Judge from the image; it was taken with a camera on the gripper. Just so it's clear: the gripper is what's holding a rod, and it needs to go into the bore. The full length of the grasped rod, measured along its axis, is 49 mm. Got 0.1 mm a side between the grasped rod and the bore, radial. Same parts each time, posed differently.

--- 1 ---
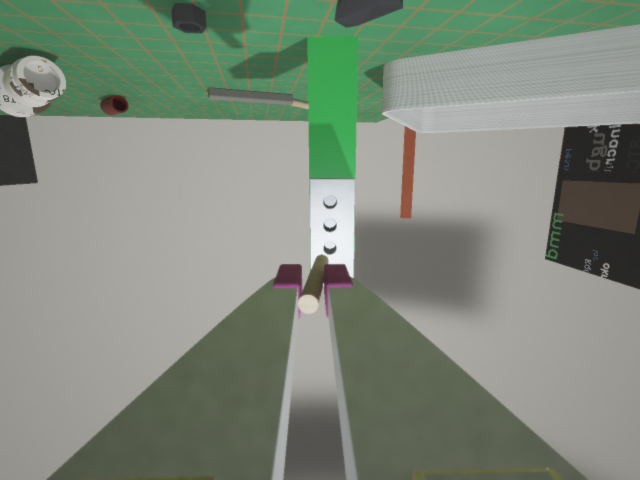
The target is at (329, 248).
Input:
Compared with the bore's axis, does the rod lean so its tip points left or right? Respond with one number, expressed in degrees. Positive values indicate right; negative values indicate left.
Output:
+4
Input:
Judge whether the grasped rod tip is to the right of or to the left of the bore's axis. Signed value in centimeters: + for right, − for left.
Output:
-0.37
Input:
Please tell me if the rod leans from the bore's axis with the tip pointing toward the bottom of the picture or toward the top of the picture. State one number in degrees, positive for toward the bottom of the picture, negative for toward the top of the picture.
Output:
-1

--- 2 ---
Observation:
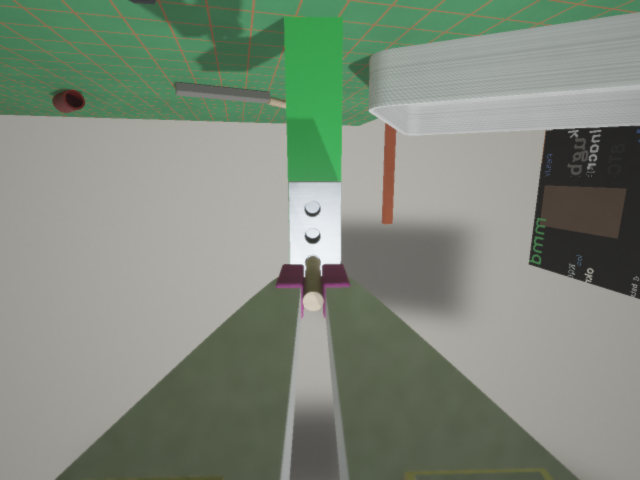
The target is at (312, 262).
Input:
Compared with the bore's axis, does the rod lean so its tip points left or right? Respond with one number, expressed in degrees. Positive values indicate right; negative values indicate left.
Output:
0
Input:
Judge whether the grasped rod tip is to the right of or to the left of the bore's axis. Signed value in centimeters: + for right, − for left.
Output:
0.00
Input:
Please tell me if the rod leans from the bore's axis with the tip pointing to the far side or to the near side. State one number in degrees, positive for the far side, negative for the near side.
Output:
0

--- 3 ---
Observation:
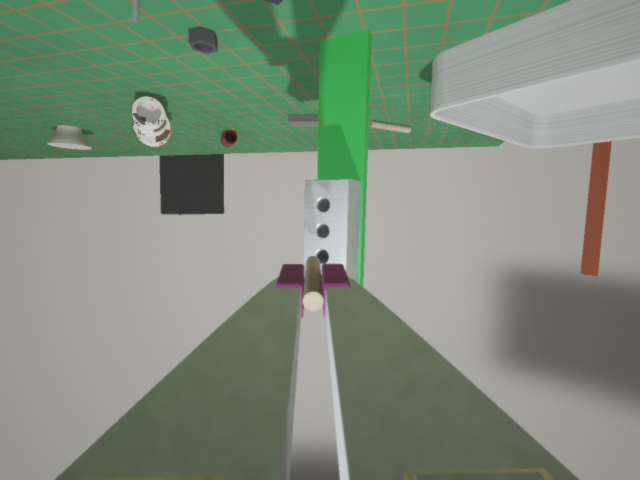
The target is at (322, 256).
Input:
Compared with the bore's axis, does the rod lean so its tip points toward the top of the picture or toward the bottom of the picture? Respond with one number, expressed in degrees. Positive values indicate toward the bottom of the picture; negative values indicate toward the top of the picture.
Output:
-15
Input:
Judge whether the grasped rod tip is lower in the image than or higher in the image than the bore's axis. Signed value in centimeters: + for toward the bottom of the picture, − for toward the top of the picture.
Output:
+0.19
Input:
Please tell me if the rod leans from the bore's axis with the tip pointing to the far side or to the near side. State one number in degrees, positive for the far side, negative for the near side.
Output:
+27

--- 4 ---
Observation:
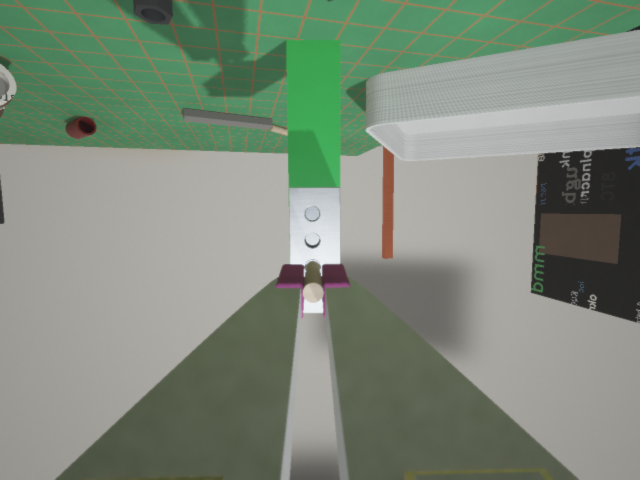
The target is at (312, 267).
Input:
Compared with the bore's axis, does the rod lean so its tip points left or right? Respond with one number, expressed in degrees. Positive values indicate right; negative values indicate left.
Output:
0
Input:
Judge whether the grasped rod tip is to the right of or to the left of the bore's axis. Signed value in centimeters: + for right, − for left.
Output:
+0.01
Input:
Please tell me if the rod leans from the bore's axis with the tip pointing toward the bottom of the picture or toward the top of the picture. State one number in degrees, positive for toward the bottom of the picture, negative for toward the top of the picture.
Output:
0

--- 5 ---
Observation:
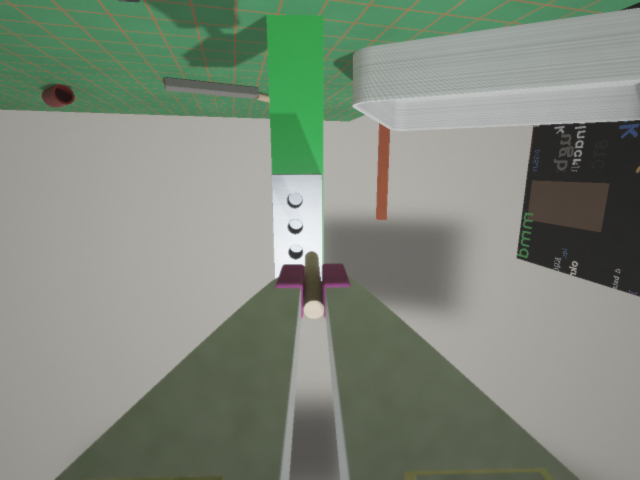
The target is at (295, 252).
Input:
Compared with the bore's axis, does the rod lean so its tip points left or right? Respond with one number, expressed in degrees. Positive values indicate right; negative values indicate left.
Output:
0
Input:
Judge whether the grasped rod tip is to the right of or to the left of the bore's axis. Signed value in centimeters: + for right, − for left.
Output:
+0.78
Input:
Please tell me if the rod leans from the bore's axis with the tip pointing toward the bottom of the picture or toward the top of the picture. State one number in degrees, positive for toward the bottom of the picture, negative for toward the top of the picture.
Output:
-6

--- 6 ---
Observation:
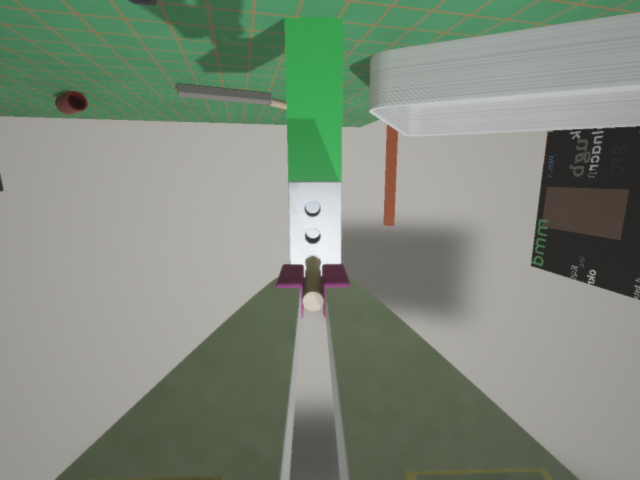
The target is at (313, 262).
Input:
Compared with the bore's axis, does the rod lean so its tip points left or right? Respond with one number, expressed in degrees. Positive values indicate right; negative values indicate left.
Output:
0
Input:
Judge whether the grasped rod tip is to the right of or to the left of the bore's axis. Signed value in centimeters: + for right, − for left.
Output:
0.00
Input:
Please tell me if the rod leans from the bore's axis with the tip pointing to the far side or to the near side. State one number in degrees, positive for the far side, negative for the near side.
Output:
0

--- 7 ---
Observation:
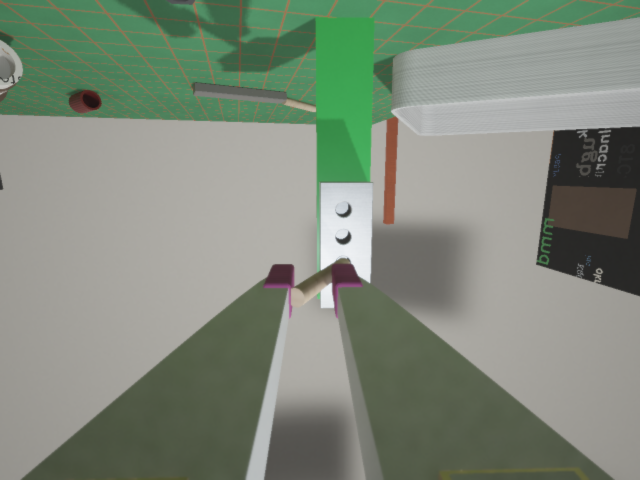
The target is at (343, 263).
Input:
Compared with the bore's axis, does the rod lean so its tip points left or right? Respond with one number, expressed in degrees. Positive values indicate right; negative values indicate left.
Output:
+23
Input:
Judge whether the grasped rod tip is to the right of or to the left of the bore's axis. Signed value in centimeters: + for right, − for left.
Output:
0.00
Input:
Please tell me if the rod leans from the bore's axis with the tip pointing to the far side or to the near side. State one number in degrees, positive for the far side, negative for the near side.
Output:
+9
